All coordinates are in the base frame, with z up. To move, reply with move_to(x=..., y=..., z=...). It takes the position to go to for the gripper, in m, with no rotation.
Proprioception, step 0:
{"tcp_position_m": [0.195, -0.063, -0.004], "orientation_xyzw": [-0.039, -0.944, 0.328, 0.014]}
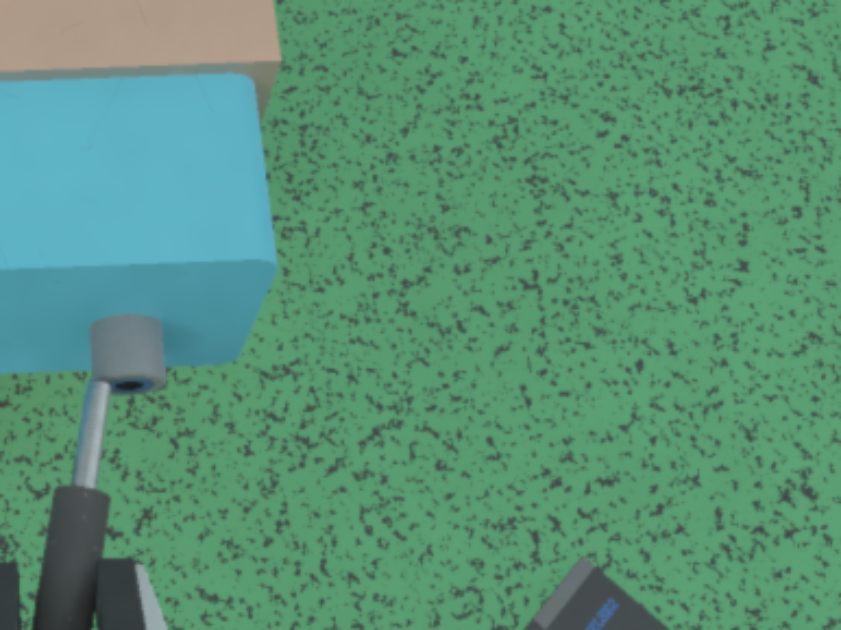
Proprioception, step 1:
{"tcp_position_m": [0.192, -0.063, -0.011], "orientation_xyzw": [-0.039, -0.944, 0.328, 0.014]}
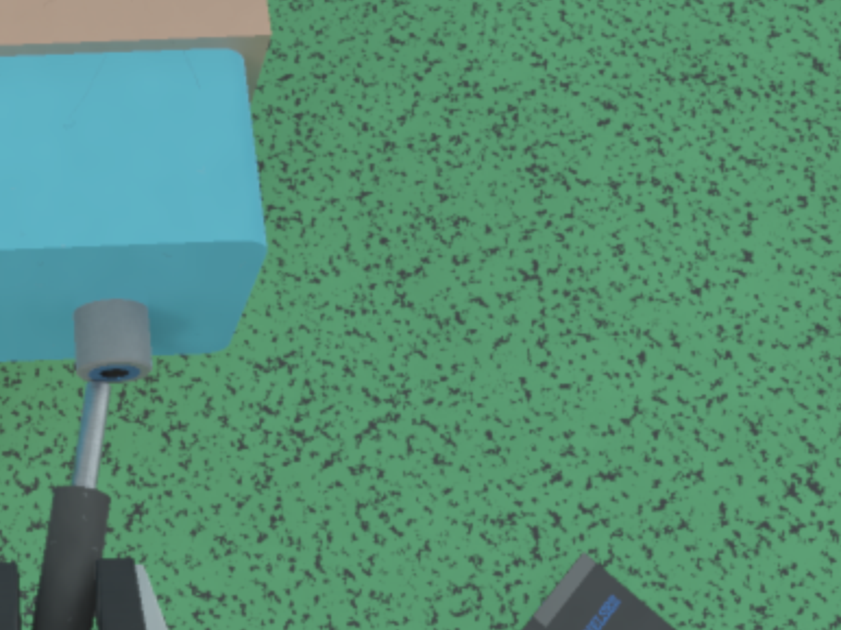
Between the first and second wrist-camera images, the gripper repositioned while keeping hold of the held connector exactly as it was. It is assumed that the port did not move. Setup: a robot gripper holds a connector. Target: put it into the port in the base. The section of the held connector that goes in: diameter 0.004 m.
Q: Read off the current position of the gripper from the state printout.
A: [0.192, -0.063, -0.011]
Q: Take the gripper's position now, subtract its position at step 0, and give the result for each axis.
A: [-0.003, 0.000, -0.007]
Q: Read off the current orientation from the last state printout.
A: [-0.039, -0.944, 0.328, 0.014]
